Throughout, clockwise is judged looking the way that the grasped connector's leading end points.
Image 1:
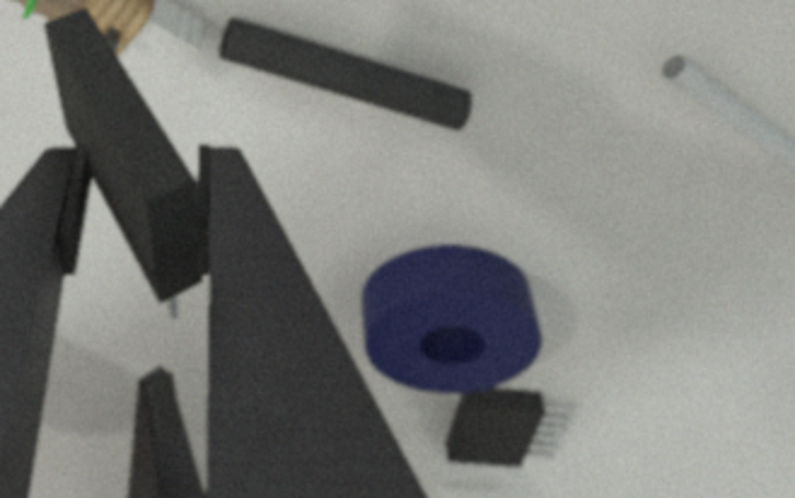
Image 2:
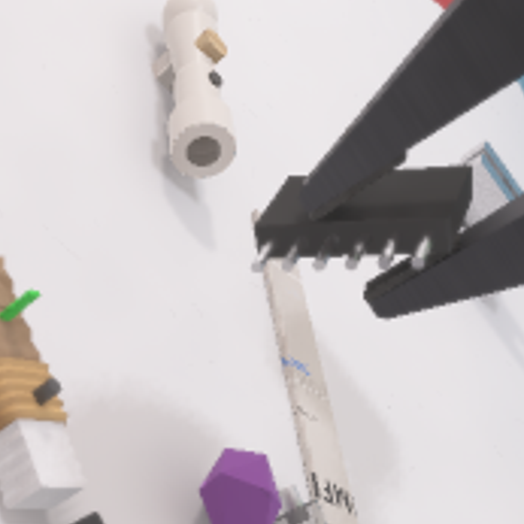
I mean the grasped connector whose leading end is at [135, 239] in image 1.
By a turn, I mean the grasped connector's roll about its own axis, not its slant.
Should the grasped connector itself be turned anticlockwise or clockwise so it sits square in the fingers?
Clockwise
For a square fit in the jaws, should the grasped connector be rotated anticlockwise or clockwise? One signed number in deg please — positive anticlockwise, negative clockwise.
-28
